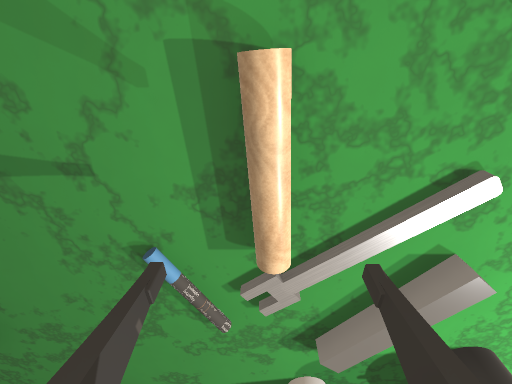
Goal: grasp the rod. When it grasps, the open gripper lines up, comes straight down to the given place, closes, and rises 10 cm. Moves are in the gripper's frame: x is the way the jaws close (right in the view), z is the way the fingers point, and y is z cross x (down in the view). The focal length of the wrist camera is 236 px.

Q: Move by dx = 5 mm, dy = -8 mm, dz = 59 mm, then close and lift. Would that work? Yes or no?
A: No

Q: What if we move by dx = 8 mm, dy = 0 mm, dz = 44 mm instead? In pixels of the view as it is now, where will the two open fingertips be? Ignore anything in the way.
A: (201, 218) and (350, 219)

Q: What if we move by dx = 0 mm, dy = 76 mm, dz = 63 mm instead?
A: (207, 276) and (319, 277)

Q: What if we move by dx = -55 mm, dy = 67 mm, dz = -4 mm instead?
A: (98, 348) and (254, 351)

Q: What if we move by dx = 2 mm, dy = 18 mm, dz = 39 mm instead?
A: (194, 245) and (339, 246)
